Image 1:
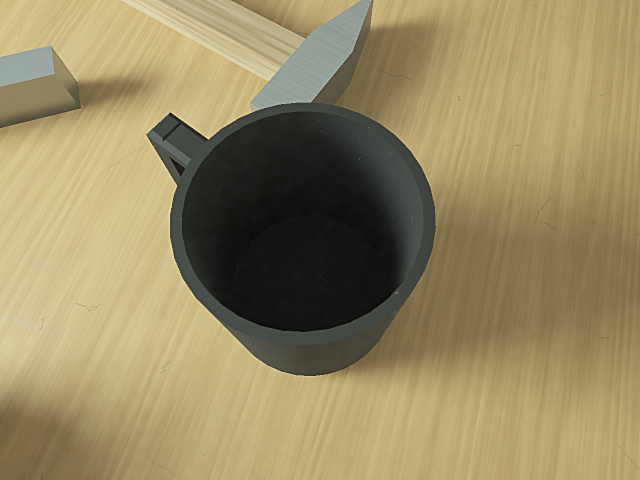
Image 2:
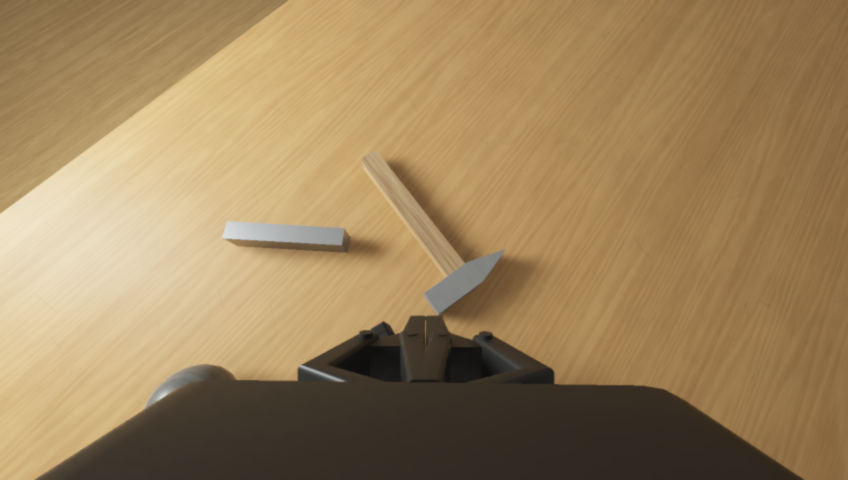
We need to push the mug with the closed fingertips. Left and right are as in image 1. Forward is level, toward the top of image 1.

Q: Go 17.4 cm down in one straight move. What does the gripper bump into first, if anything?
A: The mug
